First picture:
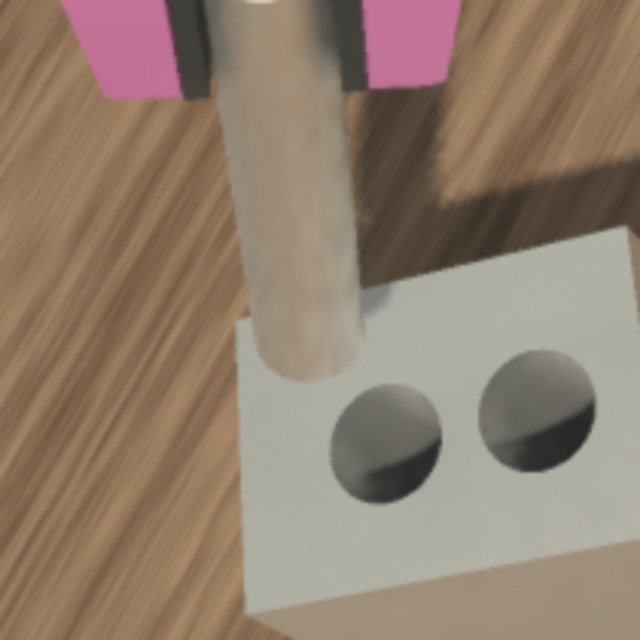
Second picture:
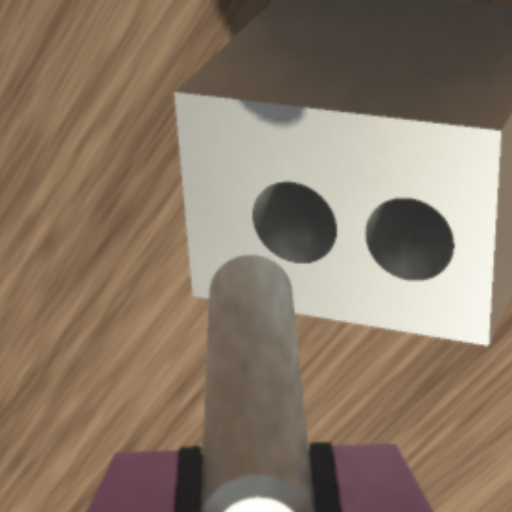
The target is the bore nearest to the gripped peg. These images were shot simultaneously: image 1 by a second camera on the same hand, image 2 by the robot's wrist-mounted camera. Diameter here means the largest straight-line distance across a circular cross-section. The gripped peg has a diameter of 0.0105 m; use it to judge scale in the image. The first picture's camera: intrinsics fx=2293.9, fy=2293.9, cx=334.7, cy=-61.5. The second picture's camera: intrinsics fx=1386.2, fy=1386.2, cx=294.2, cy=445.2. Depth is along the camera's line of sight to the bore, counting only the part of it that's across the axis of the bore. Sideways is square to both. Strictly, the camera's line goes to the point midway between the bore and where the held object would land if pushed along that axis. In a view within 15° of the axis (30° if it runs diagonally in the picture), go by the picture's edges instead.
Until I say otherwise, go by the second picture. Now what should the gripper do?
Tilt the gripped peg's back end 13° left and 21° away from the camera, pivoting on its leading end. Shift the gripped peg 0.8 mm left and 3.8 mm away from the camera. Then slide it straight in.
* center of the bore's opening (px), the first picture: (385, 443)
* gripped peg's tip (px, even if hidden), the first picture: (310, 342)
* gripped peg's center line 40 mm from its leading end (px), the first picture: (280, 89)
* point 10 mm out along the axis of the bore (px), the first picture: (343, 414)
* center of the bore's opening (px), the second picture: (294, 223)
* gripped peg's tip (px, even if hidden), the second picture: (250, 289)
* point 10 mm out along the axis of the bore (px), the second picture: (268, 256)
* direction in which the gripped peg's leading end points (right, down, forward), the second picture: [-0.04, -0.46, 0.89]
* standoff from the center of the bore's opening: 23.1 mm
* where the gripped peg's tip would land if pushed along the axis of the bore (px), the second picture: (312, 209)
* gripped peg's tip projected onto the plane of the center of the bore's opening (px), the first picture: (408, 413)

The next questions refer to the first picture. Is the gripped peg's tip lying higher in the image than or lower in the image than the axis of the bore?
higher
